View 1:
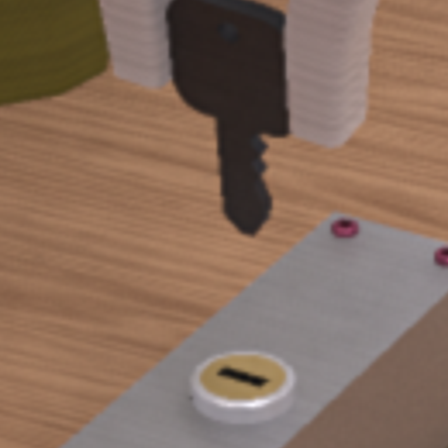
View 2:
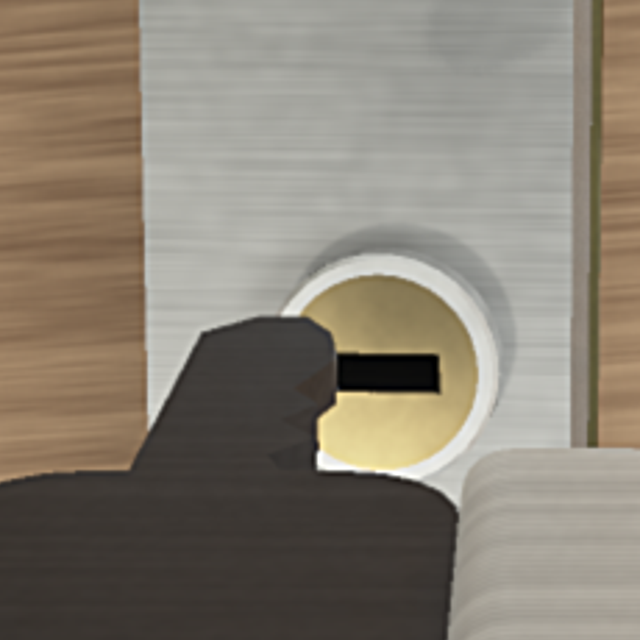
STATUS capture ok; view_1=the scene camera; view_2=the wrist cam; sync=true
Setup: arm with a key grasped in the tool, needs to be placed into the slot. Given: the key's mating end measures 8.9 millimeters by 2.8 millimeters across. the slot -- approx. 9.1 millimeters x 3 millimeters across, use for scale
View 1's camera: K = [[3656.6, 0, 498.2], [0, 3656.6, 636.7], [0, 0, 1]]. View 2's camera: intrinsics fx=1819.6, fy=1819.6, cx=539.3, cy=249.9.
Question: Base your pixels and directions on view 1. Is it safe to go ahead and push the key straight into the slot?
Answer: Not yet. Tilt the key's tail end 10 deg away from the viewer, pivoting on its tip. Move the key 2 mm to the left and 7 mm toward the viewer. Then push it straight in.
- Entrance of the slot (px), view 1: (242, 377)
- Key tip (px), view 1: (250, 230)
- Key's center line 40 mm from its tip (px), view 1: (235, 41)
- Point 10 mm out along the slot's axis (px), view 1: (241, 327)
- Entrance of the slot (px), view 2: (379, 373)
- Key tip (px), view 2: (284, 336)
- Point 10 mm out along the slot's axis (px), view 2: (356, 400)
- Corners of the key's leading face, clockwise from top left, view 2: (261, 315), (305, 315), (307, 358), (263, 358)
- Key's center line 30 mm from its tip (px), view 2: (194, 564)
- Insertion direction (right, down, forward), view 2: [0.07, -0.12, 0.99]
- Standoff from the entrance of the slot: 25 mm
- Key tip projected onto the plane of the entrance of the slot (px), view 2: (354, 278)
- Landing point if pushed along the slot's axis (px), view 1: (254, 355)
